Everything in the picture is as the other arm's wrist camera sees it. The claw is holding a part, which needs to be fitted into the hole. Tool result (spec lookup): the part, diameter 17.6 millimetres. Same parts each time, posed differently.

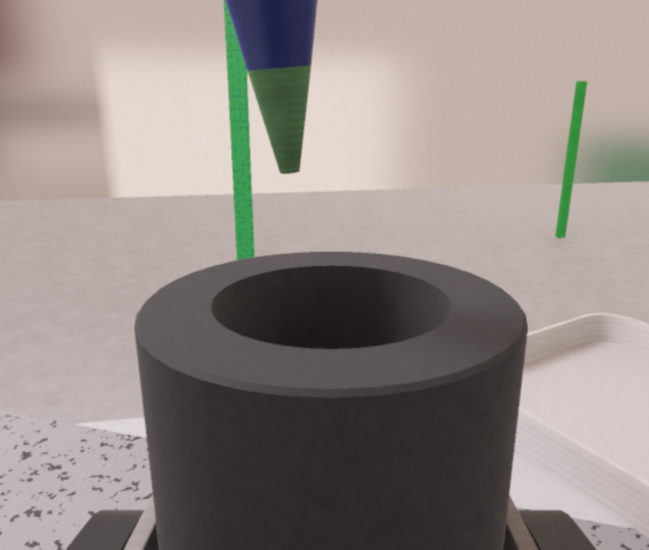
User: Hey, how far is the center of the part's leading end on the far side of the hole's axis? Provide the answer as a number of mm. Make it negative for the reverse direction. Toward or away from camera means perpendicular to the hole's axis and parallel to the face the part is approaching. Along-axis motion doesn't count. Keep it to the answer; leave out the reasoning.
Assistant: +1.1
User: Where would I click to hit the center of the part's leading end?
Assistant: (289, 172)

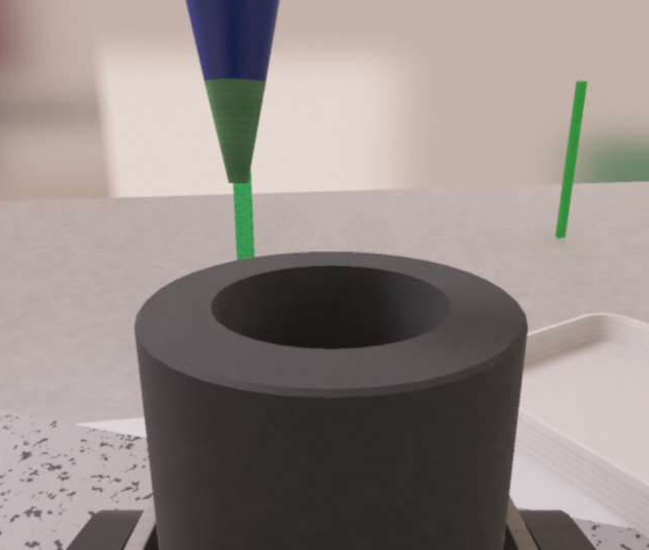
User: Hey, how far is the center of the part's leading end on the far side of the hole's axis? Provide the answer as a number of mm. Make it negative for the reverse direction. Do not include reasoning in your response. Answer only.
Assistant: +2.6
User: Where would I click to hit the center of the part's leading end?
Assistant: (238, 183)

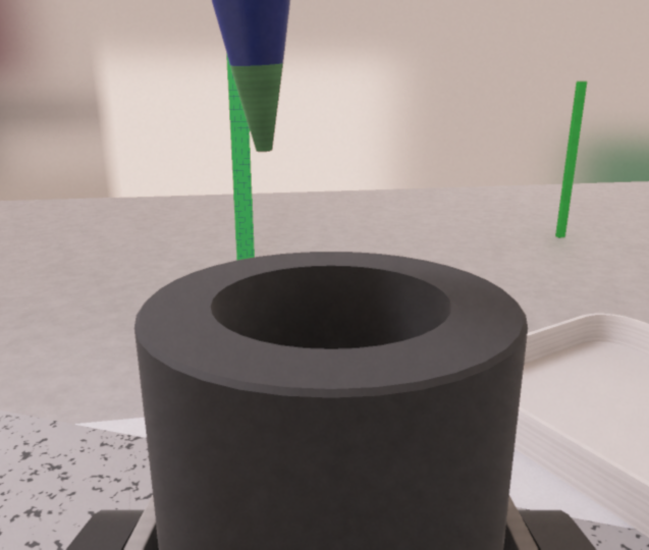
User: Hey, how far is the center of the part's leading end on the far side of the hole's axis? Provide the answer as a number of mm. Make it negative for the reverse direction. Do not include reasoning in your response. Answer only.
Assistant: +12.3
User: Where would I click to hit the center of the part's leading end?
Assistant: (264, 150)

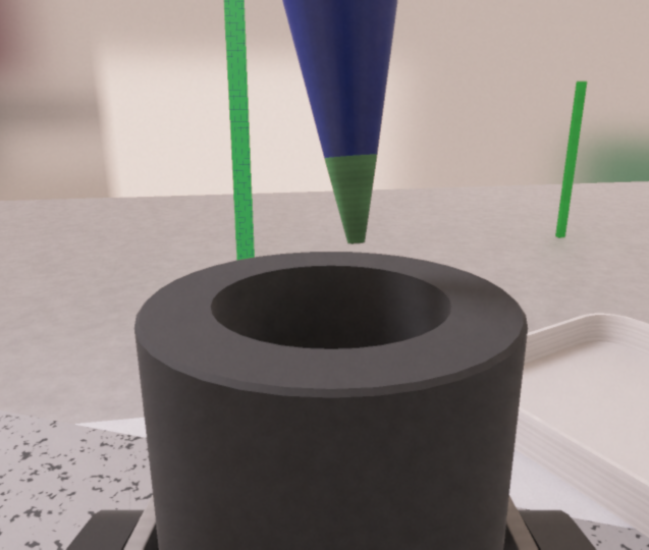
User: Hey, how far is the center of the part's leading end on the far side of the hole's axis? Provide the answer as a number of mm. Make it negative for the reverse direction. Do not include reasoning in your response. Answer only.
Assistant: +6.5
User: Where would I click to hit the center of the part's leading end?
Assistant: (356, 242)

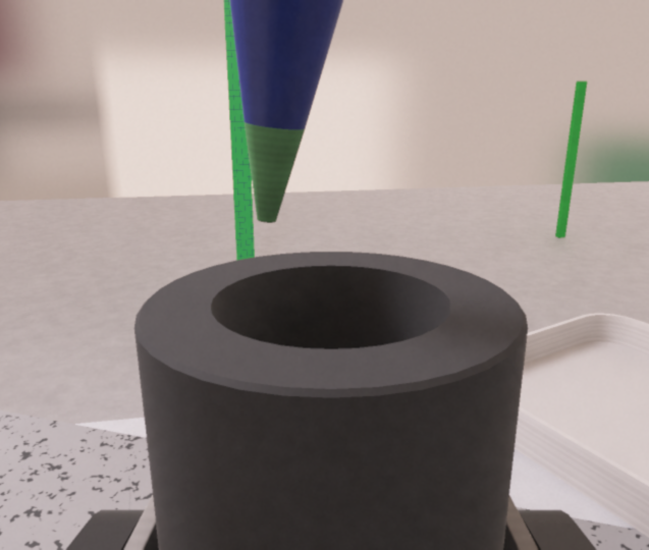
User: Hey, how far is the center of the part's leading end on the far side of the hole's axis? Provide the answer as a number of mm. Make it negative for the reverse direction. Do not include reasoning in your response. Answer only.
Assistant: +2.5
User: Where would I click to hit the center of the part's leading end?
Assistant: (266, 220)

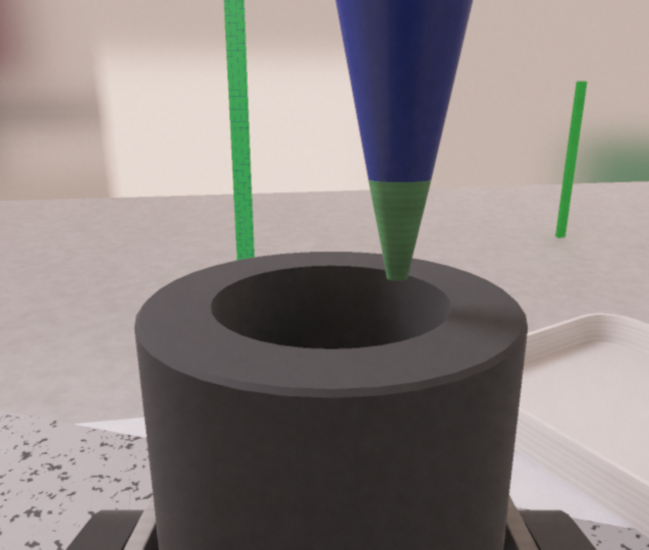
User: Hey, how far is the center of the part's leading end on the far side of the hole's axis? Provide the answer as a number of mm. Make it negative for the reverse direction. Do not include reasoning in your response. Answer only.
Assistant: -1.6
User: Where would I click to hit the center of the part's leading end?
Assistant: (397, 278)

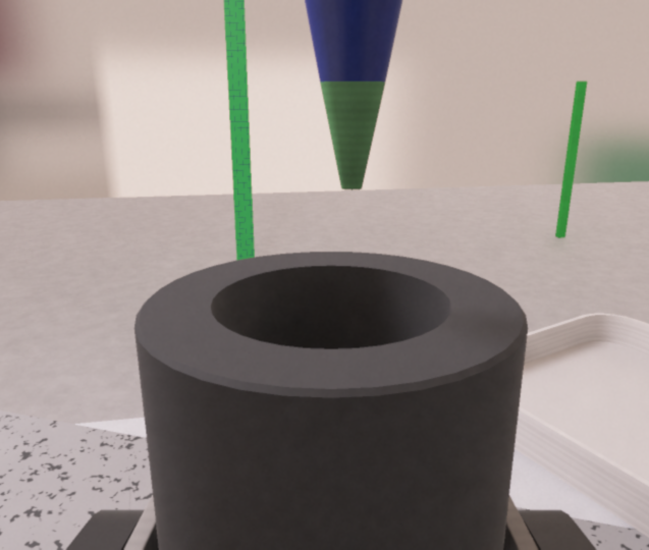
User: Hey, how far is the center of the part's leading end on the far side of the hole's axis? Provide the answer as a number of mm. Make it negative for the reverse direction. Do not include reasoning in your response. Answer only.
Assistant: -0.9
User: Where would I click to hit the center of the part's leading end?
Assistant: (351, 188)

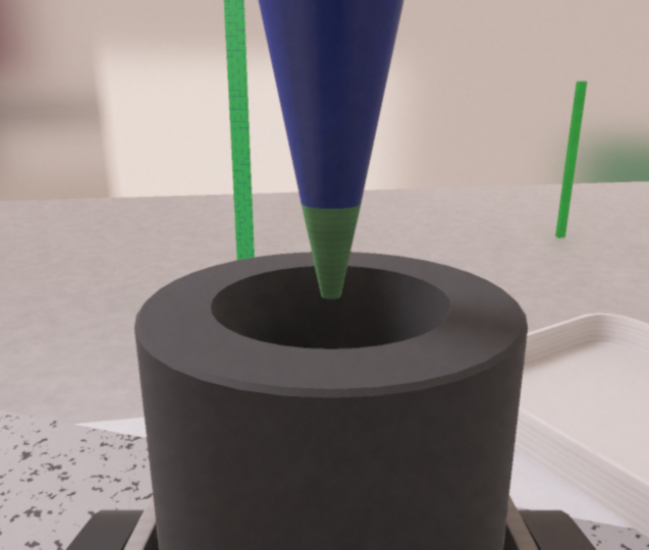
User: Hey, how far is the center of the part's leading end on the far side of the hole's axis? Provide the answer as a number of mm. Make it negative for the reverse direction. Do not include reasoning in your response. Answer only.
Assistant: 0.0
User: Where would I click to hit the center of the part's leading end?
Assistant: (331, 295)
